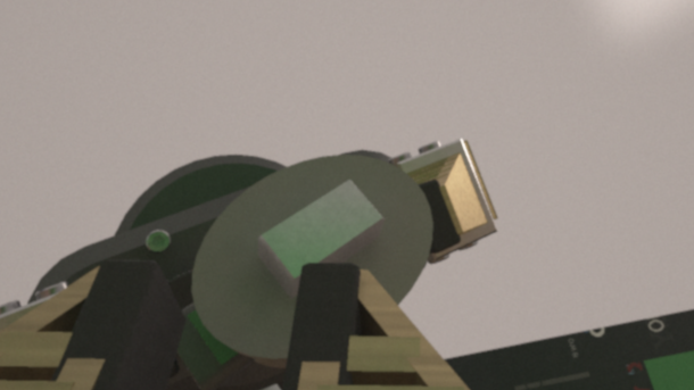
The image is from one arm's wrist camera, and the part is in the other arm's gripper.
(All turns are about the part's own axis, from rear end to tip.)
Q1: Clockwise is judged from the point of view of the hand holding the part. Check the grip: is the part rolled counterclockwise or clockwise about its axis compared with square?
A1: Clockwise
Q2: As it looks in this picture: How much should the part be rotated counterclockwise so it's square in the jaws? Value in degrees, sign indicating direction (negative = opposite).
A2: -11.5
